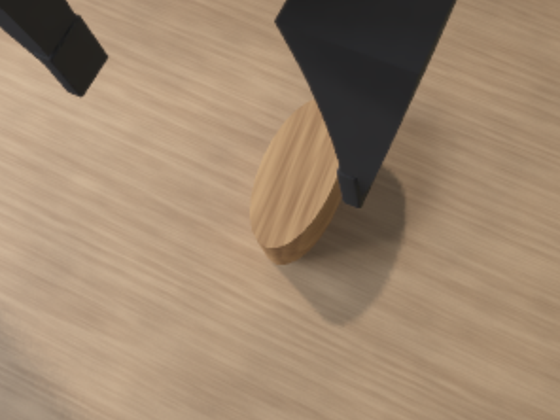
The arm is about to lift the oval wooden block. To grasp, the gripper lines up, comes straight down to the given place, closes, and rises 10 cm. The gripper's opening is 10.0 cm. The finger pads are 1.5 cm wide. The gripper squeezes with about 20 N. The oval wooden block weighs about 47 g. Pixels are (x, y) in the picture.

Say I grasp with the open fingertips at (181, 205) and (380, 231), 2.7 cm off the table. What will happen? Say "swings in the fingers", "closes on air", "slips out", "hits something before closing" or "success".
success
